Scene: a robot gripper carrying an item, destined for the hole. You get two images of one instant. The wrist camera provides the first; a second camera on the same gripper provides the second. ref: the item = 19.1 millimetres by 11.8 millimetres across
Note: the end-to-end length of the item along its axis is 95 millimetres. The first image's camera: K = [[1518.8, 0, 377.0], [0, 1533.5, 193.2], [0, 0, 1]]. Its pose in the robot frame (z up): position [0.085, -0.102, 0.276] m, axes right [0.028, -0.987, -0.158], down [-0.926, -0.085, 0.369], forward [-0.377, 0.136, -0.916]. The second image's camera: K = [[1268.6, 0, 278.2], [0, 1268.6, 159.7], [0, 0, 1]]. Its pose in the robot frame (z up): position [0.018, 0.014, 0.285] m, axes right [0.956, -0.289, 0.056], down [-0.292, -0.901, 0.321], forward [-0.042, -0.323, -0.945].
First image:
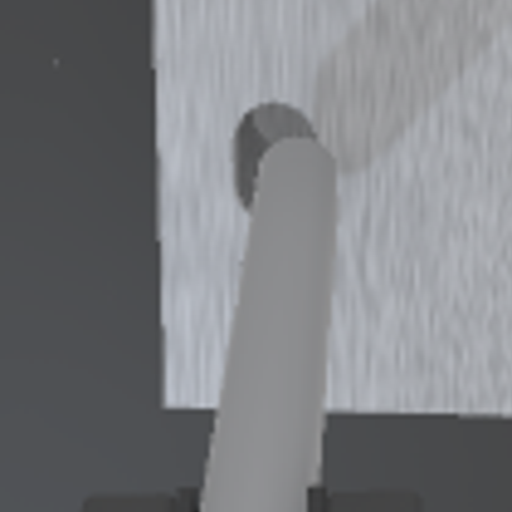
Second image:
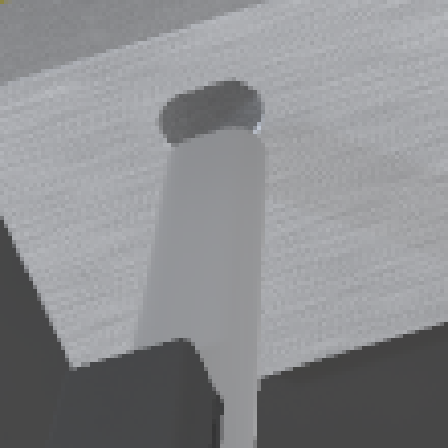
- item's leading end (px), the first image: (298, 192)
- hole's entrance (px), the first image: (275, 164)
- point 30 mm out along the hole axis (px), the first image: (262, 241)
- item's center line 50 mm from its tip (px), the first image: (275, 388)
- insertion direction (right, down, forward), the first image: [0.00, -0.38, 0.93]
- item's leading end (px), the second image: (216, 161)
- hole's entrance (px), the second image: (211, 118)
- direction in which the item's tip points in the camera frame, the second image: [0.01, -0.48, 0.88]
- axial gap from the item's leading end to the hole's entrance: 9.5 mm
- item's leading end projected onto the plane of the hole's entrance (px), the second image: (213, 138)
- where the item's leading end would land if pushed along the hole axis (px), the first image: (301, 169)
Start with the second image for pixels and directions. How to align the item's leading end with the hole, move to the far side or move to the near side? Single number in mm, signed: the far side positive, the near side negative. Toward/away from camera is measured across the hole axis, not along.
-4.3
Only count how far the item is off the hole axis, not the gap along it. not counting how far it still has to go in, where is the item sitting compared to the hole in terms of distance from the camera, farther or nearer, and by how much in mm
farther, 4.3 mm
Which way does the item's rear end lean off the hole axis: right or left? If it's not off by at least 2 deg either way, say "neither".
left
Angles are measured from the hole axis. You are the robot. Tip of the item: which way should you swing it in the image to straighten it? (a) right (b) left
b
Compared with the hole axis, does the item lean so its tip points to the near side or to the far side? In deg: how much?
near side, 1 deg
